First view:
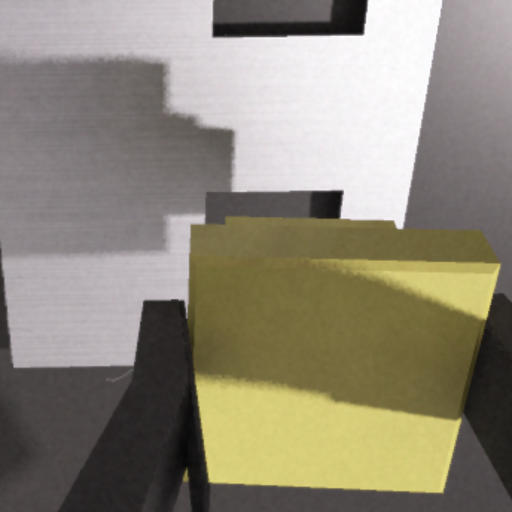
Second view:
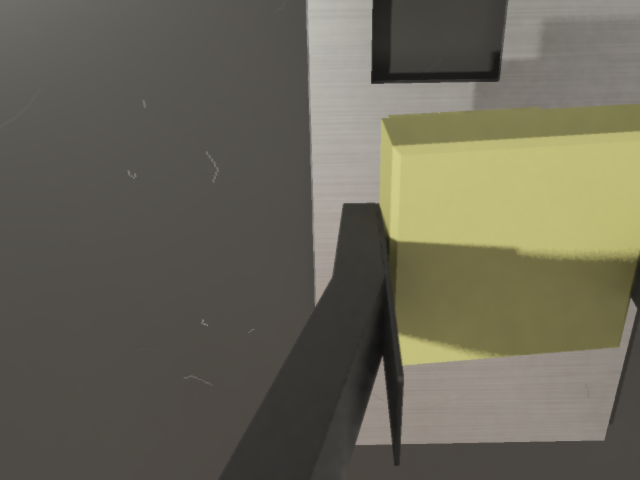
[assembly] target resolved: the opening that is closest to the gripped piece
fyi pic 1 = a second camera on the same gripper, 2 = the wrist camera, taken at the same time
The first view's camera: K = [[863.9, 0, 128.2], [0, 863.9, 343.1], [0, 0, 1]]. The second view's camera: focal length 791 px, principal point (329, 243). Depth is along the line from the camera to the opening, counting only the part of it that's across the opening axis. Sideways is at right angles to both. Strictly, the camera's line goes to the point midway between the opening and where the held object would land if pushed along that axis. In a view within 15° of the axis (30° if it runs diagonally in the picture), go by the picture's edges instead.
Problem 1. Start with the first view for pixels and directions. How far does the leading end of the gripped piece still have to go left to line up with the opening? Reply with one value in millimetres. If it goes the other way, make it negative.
3.5
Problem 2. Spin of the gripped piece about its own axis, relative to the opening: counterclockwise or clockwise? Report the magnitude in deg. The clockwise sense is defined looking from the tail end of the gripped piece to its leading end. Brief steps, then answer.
Across its leading end, its midline runs from (223, 263) to (385, 267)
Matched to the opening, that would run from (223, 263) to (385, 267)
So it's rolled about 0°
=> 0°
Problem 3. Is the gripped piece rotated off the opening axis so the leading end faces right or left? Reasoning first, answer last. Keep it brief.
Leading end at (303, 265)
30 mm back along its center line: (321, 362)
If it were straight, that would be at (341, 361)
The difference has a component of 19.1 px left
At about 6.99 px/mm, that's 19.1 / 6.99 = 2.7 mm
Its tail end leans asin(2.7 / 30) = 5° that way, so its leading end points right
=> Right
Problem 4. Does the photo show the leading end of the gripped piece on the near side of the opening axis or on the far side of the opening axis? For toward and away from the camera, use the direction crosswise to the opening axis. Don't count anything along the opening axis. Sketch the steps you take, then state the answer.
The first view: leading end at (303, 265), opening at (271, 231)
The second view: leading end at (460, 155), opening at (437, 42)
Let g be the gap along the axis, d the offset away from the first view's camera, and s the offset to the right in the first view
s ≈ 3.5 mm
In the first view it looks 7.4 mm out along the axis: 0.46 g + 0.89 d - 0.02 s = 7.4
In the second view it looks 21.0 mm out along the axis: 0.35 g - 0.94 d - 0.02 s = 21.0
Solving: g = 34.6 mm, d = -9.5 mm
=> Near side
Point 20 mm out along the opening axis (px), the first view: (287, 276)
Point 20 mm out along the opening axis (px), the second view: (450, 75)
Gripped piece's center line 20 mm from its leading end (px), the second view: (489, 207)
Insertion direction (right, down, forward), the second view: [-0.01, -0.54, 0.84]
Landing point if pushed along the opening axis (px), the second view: (436, 86)
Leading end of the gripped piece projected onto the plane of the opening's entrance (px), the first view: (273, 187)
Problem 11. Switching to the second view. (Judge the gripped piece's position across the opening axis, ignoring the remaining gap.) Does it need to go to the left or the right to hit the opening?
right
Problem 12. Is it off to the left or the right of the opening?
left
